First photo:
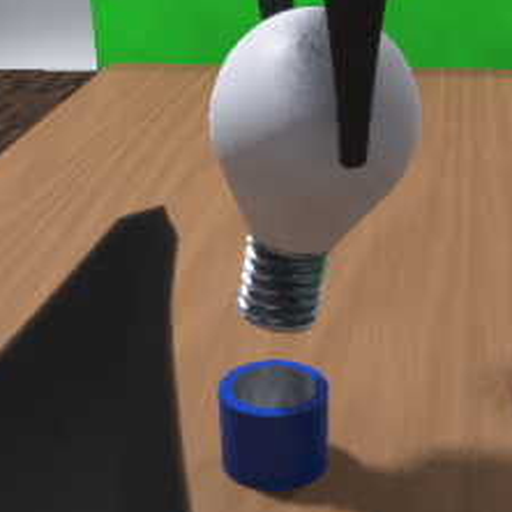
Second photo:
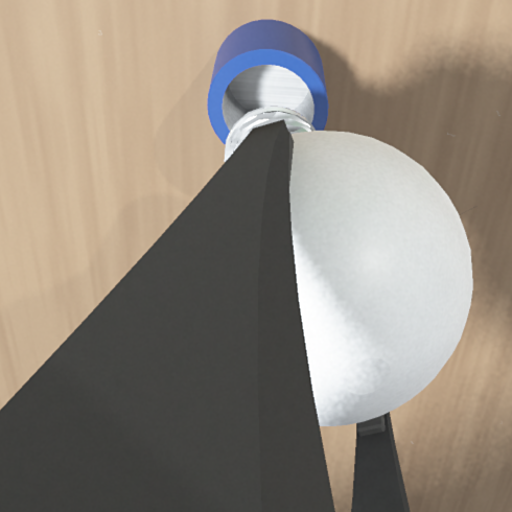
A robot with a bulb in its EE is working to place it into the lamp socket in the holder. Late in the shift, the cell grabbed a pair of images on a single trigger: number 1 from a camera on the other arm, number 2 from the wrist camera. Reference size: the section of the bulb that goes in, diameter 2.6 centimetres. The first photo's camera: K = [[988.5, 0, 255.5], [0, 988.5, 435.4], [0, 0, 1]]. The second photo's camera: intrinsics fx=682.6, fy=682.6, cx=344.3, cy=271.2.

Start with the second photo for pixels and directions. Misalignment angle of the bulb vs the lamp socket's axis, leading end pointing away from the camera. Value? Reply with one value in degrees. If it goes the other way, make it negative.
+1
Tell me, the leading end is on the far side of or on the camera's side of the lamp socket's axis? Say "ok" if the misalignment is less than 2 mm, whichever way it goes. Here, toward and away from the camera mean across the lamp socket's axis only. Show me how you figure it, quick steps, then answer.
The second photo: leading end at [271, 149], lamp socket at [268, 109]
The first photo: leading end at [275, 314], lamp socket at [273, 386]
Let g be the gap along the axis, d the offset away from the second photo's camera, and s the offset to the right in the second photo
s ≈ 1.1 mm
In the second photo it looks 10.4 mm out along the axis: 0.39 g + 0.92 d - 0.01 s = 10.4
In the first photo it looks 21.9 mm out along the axis: 0.86 g - 0.5 d - 0.06 s = 21.9
Solving: g = 25.8 mm, d = 0.4 mm
Answer: ok
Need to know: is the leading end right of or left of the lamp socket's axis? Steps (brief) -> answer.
Leading end at [271, 149], lamp socket at [268, 109]
Gap along the axis ≈ 25.7 mm
Pushed straight in, it lands at [272, 110]
Its miss has a component of 3.9 px right
Scale that way ≈ 3.4 px/mm
Offset = 3.9 / 3.4 = 1.1 mm
Answer: right
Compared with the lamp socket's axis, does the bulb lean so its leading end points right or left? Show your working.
Leading end at [271, 149]
50 mm back along its center line: [314, 252]
If it were straight, that would be at [269, 258]
The difference has a component of 45.0 px right
At about 4.82 px/mm, that's 45.0 / 4.82 = 9.3 mm
Its rear end leans asin(9.3 / 50) = 11° that way, so its leading end points left
Answer: left
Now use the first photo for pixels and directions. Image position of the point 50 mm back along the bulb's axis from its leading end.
[307, 154]
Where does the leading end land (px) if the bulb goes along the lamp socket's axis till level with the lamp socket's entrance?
[276, 387]
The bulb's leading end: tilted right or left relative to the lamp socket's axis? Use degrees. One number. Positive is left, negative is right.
+11
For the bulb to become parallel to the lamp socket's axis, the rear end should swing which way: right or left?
left
